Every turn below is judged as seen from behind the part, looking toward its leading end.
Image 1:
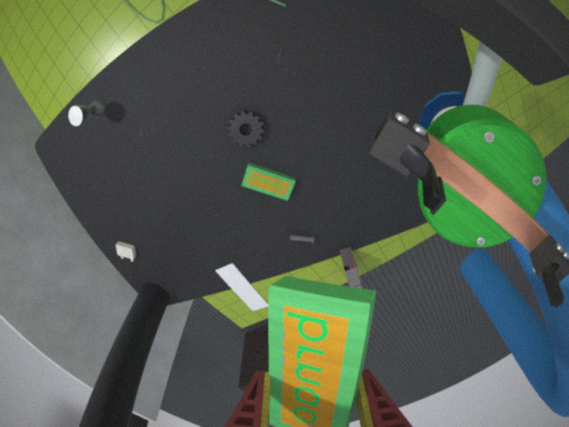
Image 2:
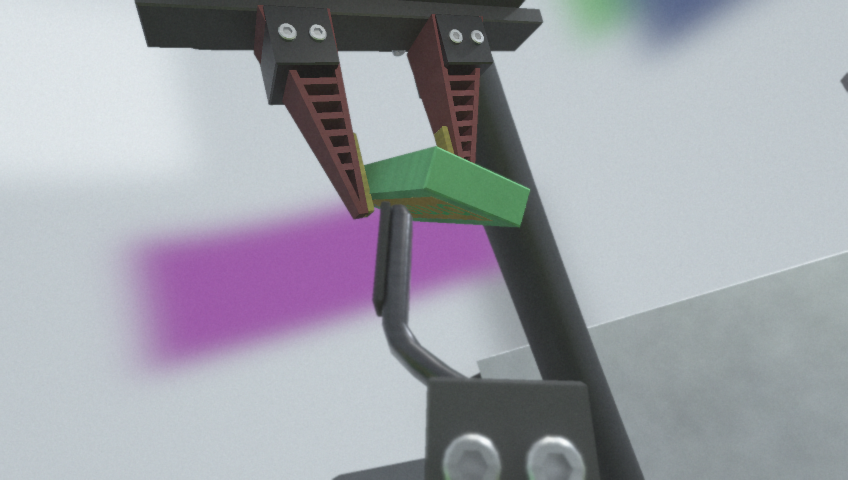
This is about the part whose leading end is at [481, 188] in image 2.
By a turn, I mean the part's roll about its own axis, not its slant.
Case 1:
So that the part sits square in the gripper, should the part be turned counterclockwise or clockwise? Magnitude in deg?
Clockwise, 27 deg
